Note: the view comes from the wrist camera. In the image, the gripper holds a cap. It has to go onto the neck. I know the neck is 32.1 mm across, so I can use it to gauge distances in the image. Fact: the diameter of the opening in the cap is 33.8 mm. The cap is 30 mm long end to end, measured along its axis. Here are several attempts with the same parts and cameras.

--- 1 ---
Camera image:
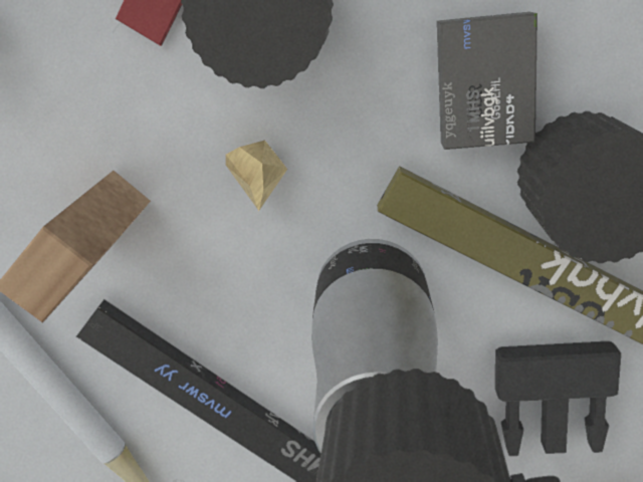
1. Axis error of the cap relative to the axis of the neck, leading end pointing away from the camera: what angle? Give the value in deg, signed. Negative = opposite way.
5

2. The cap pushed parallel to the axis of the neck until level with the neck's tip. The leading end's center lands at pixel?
(406, 417)

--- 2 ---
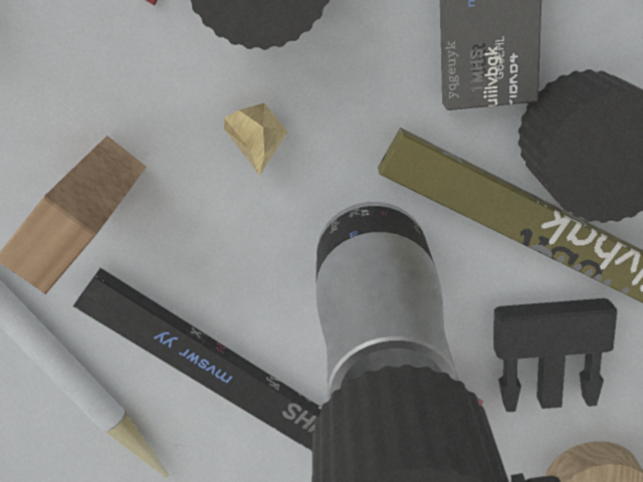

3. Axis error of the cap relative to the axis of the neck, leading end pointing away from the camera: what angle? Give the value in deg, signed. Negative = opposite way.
0

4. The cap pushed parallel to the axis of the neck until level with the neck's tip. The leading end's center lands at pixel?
(393, 394)

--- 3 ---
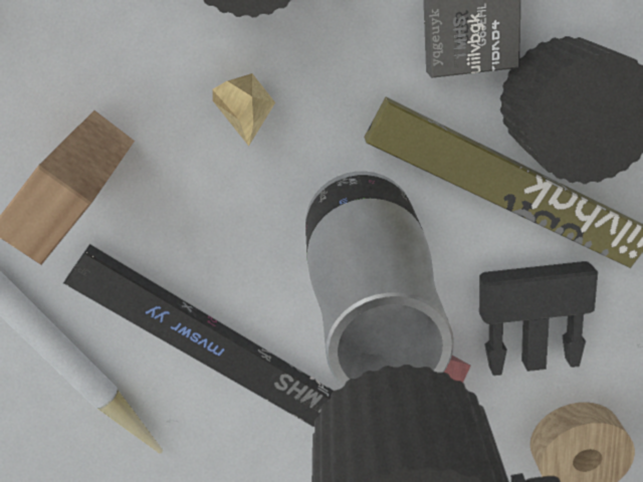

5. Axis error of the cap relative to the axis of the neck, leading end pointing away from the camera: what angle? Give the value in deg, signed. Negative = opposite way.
1

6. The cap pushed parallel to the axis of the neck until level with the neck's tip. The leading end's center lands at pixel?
(386, 372)

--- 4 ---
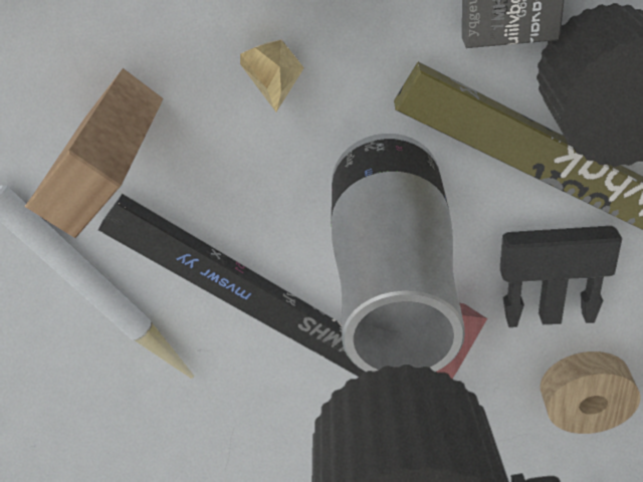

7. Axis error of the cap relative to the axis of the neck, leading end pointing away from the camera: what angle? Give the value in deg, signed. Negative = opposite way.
11

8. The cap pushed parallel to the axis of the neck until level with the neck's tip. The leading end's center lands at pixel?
(390, 333)

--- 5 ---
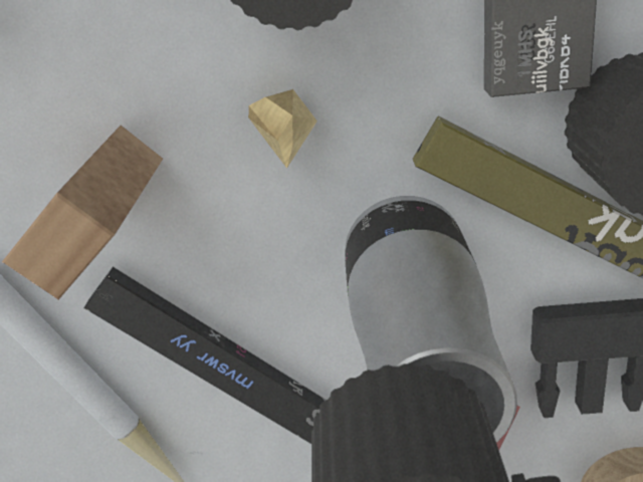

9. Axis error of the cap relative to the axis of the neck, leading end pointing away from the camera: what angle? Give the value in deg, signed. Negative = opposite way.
-2

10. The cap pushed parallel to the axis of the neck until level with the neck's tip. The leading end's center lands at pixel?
(398, 428)

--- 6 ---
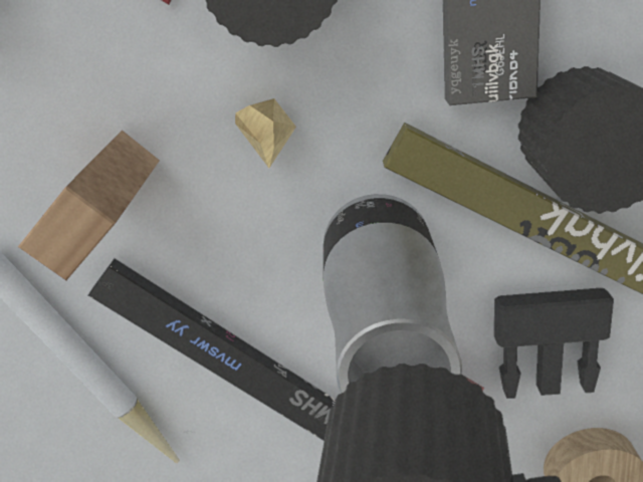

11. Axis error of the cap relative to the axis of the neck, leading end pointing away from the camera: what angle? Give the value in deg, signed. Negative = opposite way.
-2

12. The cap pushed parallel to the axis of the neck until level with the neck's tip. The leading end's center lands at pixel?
(402, 368)

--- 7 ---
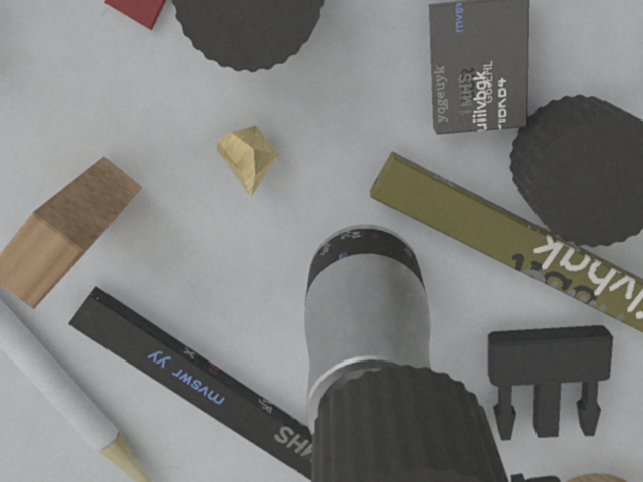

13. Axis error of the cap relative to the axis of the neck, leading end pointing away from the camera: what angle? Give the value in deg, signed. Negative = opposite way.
-3

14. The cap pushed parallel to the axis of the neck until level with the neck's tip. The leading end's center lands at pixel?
(396, 403)

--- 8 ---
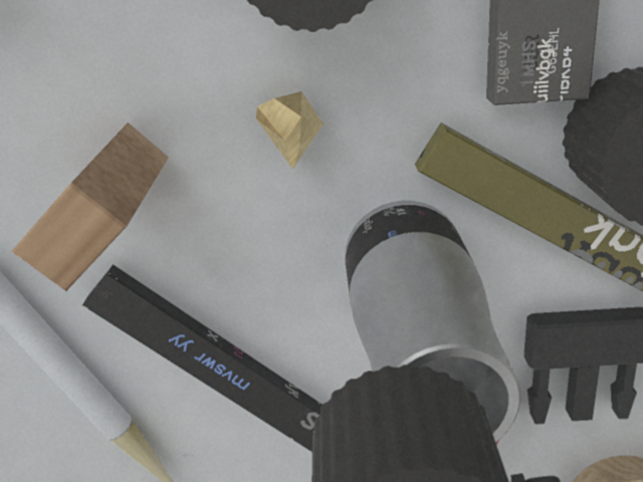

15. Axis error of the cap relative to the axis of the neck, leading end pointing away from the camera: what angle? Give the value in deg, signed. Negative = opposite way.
0

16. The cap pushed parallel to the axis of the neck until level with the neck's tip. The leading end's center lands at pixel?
(398, 425)
